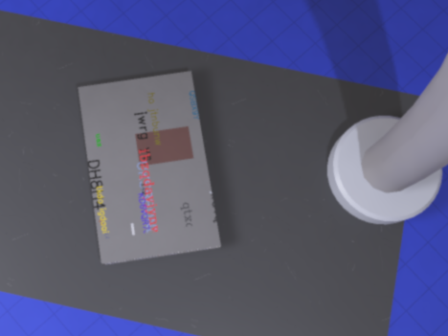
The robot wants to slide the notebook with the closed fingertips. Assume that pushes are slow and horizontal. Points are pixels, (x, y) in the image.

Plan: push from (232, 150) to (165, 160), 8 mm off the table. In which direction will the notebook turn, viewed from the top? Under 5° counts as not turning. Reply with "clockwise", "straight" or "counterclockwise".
straight

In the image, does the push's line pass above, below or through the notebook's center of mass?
Through it

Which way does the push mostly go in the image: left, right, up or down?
left
